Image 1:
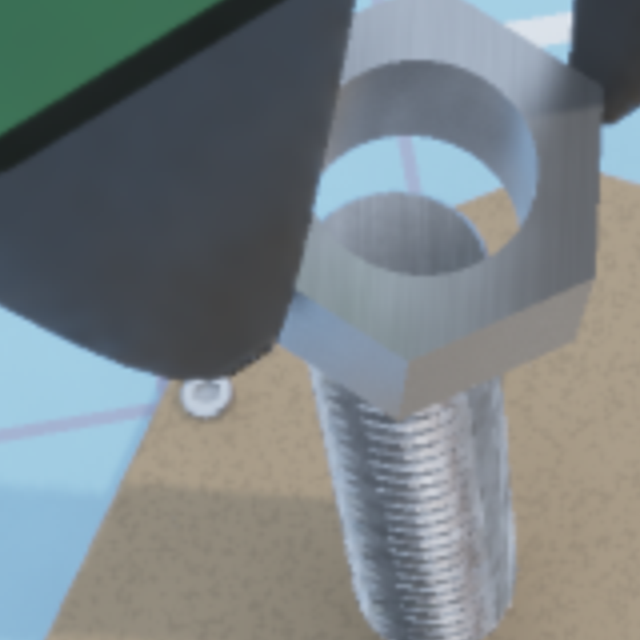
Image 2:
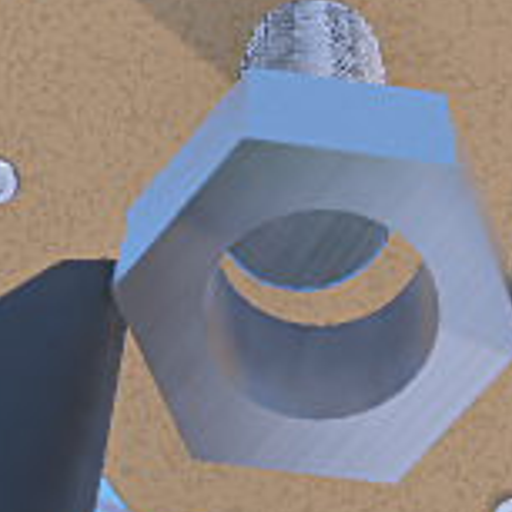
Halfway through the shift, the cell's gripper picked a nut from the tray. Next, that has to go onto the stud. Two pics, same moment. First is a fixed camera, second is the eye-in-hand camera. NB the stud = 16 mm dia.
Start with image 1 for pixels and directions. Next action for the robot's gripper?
Swing the nut's rear end 6° left and 9° to the far side, pivoting on its leading end. Move the nut 1.7 mm left. Then slide it straight on.
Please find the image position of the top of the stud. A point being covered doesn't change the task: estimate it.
(392, 273)
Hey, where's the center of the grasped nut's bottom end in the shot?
(410, 237)
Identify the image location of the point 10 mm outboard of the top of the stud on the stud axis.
(382, 207)
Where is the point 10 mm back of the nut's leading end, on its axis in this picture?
(418, 185)
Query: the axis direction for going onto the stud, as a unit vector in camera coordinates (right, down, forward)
[0.01, 0.47, 0.88]
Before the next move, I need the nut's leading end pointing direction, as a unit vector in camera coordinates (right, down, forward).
[-0.11, 0.34, 0.93]
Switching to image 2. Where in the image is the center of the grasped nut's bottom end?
(320, 230)
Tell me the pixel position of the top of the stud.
(302, 202)
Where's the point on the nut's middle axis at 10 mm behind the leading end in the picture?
(321, 292)
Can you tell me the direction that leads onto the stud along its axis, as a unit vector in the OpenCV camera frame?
[-0.03, -0.12, 0.99]
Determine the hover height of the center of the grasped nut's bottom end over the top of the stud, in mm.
5.2
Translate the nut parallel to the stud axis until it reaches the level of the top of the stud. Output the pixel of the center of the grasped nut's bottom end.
(320, 212)
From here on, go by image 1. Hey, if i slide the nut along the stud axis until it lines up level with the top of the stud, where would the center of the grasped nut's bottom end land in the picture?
(414, 270)
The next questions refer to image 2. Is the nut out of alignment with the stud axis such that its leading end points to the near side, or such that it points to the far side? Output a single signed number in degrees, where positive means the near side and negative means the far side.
10
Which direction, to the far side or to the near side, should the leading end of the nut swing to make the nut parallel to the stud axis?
far side
